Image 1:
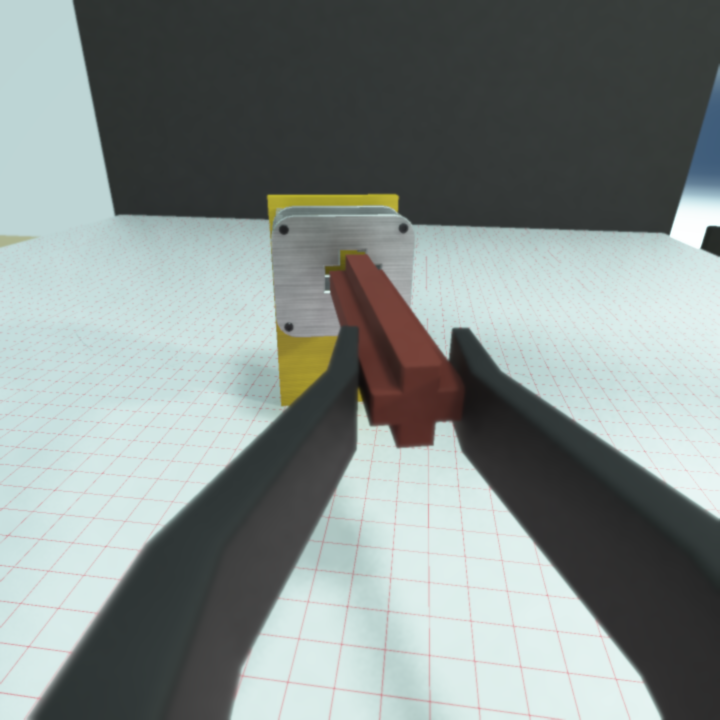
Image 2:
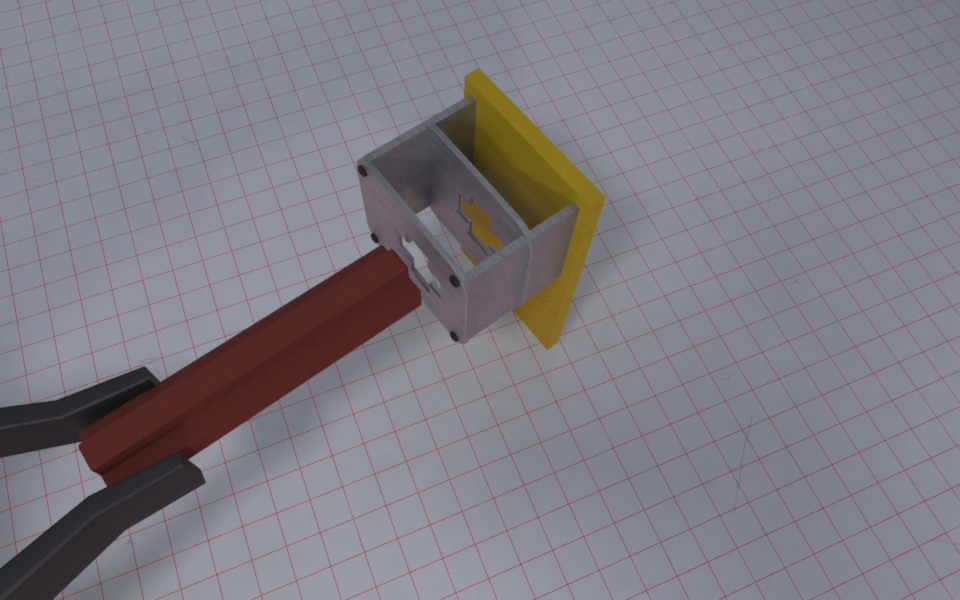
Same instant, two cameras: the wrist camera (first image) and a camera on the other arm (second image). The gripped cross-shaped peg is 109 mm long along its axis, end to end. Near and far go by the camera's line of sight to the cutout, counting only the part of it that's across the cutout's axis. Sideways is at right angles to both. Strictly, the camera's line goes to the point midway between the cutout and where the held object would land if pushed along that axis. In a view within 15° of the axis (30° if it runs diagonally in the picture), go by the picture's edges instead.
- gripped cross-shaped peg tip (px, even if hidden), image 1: [355, 280]
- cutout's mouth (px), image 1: [352, 278]
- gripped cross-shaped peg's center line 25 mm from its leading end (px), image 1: [364, 298]
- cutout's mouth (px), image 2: [417, 264]
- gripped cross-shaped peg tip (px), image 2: [402, 274]
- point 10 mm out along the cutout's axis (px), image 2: [393, 279]
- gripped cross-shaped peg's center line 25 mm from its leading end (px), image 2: [340, 314]
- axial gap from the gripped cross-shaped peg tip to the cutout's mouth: 6.6 mm
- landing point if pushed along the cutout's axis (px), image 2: [418, 264]
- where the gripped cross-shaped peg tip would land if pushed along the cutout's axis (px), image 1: [353, 276]
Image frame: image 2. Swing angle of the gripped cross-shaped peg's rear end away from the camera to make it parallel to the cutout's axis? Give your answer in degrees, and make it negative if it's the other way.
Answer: 0
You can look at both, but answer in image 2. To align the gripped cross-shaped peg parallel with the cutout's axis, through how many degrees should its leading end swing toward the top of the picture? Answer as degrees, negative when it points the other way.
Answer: 0
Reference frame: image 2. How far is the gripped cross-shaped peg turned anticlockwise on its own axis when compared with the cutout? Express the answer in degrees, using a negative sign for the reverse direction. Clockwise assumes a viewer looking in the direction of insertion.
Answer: 0
